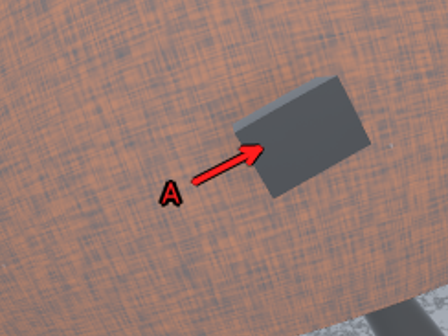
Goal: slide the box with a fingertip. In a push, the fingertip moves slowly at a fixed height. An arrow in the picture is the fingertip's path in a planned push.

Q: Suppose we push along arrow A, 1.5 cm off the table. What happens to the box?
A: It slides along with almost no turn.
